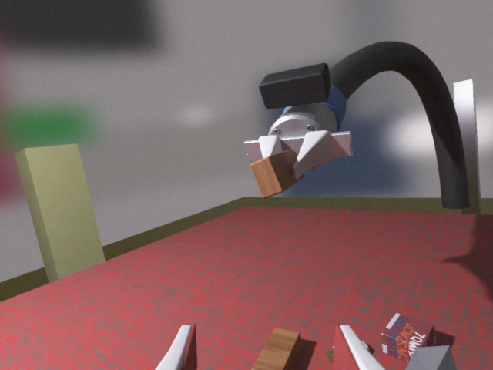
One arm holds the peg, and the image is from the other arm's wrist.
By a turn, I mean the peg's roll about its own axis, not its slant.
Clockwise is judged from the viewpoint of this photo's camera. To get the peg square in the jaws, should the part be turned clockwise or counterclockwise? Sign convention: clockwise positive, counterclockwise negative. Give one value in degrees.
+20
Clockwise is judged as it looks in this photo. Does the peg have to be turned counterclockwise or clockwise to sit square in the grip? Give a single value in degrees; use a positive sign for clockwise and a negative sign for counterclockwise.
+20
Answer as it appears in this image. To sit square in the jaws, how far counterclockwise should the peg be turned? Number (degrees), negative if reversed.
-20
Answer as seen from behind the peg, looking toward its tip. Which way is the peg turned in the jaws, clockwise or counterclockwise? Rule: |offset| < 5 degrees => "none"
clockwise
